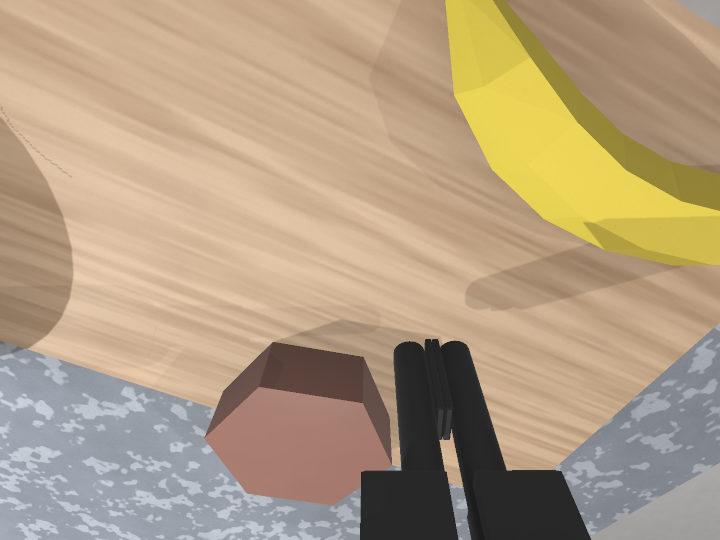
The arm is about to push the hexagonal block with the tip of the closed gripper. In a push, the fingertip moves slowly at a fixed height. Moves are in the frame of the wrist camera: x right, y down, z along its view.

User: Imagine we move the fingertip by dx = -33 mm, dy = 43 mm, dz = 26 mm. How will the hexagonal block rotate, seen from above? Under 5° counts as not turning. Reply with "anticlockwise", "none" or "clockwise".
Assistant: clockwise

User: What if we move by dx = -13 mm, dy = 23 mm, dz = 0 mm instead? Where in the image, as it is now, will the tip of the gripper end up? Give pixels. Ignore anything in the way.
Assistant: (397, 414)
